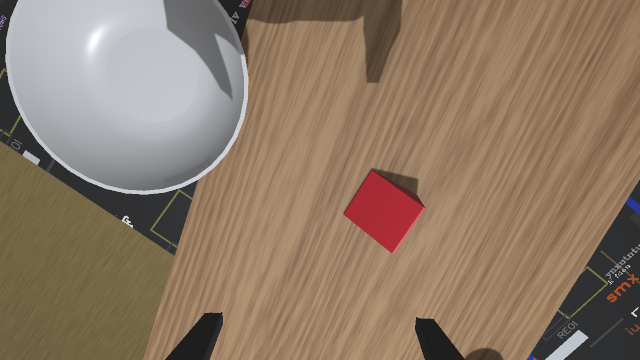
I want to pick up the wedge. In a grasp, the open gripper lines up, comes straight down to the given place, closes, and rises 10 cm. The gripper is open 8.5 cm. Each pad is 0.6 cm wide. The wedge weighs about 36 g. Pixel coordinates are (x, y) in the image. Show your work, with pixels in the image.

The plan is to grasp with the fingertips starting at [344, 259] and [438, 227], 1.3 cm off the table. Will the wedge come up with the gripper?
Way in: clear.
The fingers overlap it by 2.0 cm from their tips.
They only catch its edge, so the first finger pushes it aside.
Answer: No
